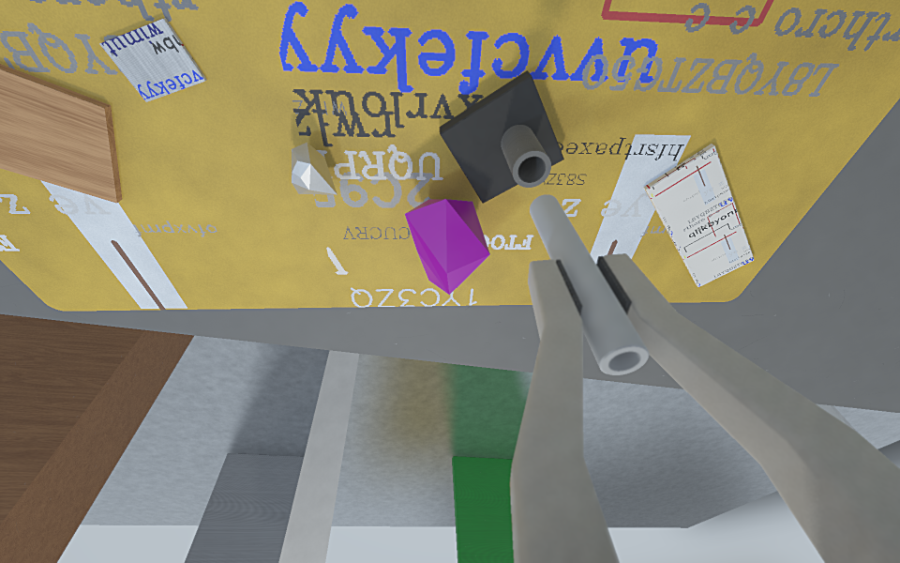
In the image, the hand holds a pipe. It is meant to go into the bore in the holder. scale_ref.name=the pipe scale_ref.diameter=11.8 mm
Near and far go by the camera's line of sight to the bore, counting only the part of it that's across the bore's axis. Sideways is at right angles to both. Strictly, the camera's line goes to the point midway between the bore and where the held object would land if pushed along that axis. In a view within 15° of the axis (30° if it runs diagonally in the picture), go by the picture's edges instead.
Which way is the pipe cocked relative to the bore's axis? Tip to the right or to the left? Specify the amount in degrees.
1.1° left

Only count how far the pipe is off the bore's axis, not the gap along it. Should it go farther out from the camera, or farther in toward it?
Farther in toward the camera, 4.9 mm.

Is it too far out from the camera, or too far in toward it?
Too far out from the camera, 4.9 mm.

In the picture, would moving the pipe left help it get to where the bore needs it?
No

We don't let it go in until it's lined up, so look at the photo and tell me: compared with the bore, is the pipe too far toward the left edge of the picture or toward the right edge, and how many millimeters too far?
Toward the left edge, 2.4 mm

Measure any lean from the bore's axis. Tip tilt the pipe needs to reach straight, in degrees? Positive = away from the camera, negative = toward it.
-1.8°

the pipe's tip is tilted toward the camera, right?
no
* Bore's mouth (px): (531, 169)
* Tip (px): (544, 207)
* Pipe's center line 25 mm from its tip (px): (562, 242)
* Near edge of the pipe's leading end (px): (538, 196)
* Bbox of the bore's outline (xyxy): [517, 156, 545, 182]
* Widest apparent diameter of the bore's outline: 30 px
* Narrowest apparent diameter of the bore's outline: 25 px
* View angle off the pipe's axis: 33.3°
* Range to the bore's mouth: 17.0 cm
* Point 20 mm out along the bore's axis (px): (542, 191)
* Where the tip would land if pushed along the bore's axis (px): (531, 181)
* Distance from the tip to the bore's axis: 5.4 mm
